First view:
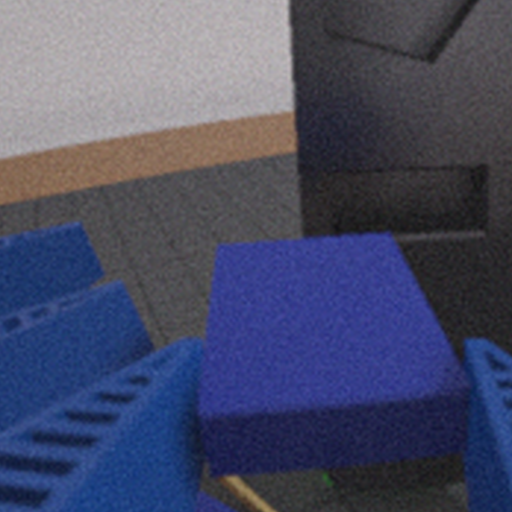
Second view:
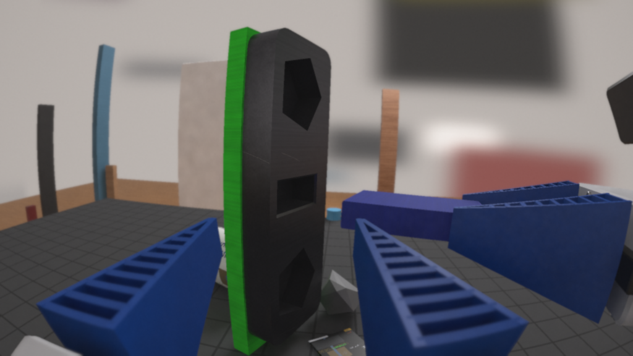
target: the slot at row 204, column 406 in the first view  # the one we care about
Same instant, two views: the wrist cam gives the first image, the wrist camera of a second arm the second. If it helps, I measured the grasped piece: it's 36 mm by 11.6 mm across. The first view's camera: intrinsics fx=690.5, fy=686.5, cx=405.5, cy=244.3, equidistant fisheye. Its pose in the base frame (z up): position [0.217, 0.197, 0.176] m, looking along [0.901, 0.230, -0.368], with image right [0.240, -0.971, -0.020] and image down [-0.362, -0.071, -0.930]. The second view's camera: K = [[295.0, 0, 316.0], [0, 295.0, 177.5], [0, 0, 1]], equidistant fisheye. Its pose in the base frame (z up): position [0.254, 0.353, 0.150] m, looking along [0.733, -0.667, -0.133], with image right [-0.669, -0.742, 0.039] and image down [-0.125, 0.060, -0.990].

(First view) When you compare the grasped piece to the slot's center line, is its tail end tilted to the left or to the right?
Right
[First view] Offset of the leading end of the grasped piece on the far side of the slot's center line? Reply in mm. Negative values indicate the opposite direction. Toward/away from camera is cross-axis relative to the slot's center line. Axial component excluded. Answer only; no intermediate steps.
-4.8
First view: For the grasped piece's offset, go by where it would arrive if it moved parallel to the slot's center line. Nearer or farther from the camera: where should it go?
farther
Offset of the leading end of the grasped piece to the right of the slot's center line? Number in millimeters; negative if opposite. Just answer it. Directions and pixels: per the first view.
-25.7
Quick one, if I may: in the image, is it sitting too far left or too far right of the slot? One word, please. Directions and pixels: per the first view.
left
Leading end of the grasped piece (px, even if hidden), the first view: [305, 263]
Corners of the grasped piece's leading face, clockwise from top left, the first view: [221, 246], [385, 235], [386, 279], [225, 291]
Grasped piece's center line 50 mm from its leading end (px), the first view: [329, 392]
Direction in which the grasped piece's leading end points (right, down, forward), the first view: [-0.20, -0.36, 0.91]
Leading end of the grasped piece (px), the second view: [352, 206]
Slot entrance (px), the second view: [298, 193]
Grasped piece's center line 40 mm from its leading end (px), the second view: [438, 216]
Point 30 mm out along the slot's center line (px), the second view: [343, 200]
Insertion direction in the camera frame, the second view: [-0.88, -0.10, 0.47]
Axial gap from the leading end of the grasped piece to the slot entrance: 45.4 mm
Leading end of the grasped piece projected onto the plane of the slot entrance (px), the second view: [273, 194]
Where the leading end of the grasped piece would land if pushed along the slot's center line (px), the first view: [311, 198]
